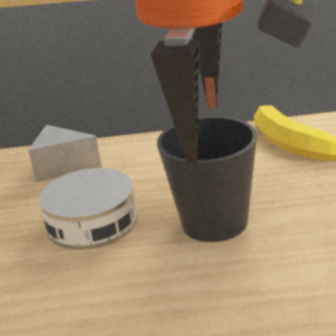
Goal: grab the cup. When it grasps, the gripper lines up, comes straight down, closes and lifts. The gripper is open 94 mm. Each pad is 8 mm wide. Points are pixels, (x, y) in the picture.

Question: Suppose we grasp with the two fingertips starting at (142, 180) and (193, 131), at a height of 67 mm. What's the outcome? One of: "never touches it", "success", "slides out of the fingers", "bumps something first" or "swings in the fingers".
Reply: slides out of the fingers
